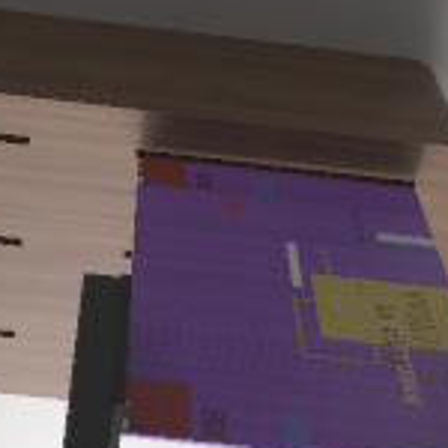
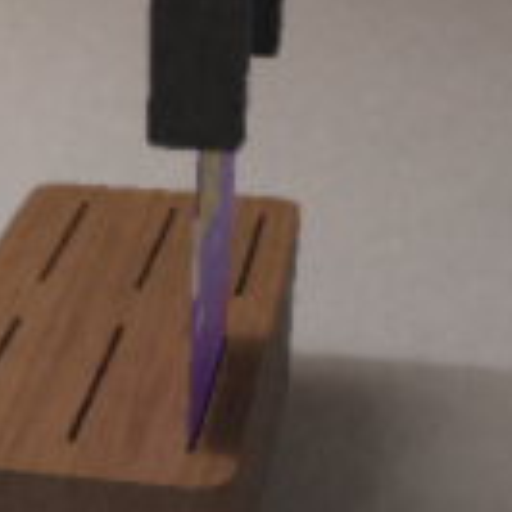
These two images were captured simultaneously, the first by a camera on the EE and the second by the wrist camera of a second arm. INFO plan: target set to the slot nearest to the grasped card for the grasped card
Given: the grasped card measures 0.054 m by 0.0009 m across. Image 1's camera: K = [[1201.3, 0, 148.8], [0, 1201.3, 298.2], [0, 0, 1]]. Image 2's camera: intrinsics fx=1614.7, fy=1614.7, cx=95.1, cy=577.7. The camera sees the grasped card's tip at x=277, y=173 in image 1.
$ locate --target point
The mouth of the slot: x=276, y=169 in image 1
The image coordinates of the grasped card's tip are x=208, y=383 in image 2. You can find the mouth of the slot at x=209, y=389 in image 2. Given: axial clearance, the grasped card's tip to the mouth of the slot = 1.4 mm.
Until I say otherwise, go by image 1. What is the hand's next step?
It's lined up and straight, so push it straight in.
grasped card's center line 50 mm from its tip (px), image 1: x=299, y=311
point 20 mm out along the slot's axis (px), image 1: x=284, y=217
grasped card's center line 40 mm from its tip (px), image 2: x=217, y=184
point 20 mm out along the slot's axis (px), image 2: x=213, y=294
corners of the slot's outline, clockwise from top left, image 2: x=221, y=334, x=229, y=335, x=194, y=451, x=185, y=451
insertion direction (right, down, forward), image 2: [0.00, 0.85, 0.53]
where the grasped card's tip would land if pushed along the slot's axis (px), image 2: x=207, y=389
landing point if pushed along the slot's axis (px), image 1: x=276, y=170
